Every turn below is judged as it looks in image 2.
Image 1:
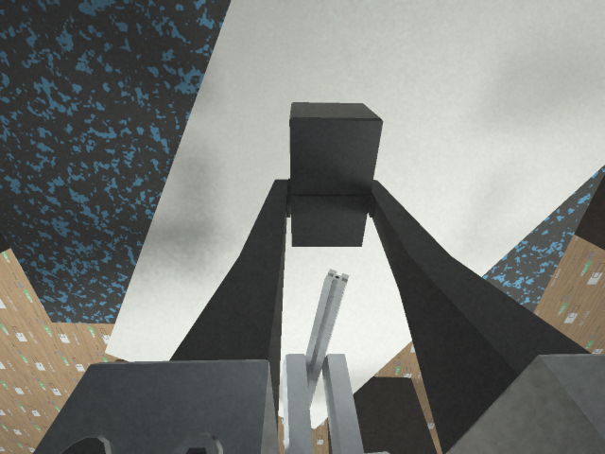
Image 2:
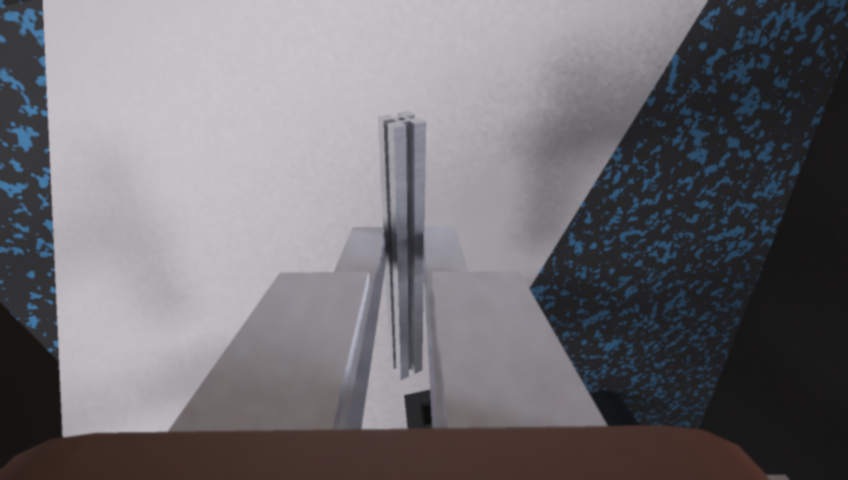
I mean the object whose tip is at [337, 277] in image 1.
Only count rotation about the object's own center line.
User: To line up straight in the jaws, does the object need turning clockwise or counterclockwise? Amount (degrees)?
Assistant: Clockwise, 29°
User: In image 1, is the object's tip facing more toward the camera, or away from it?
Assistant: Toward
